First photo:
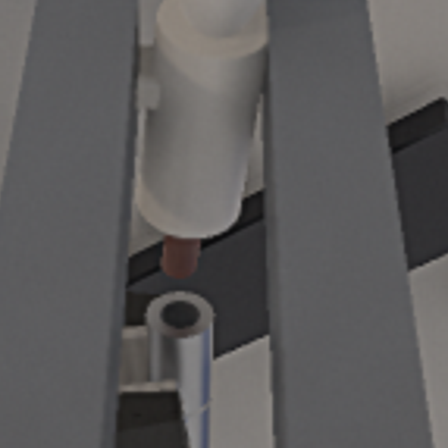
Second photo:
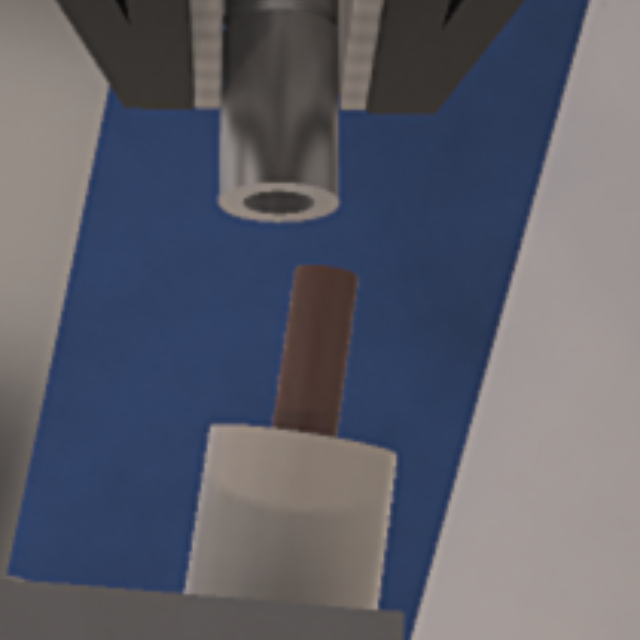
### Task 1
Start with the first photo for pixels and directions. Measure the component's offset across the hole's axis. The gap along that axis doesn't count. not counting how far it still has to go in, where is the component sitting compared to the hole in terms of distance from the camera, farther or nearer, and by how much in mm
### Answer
farther, 2.8 mm

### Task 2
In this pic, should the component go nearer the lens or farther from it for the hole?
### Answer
Nearer

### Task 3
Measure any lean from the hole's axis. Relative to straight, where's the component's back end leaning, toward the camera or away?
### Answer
It's leaning toward the camera.

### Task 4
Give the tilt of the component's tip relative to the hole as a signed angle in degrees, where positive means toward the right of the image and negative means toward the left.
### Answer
-5°

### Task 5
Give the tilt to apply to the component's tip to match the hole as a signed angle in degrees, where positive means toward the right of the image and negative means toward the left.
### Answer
+5°
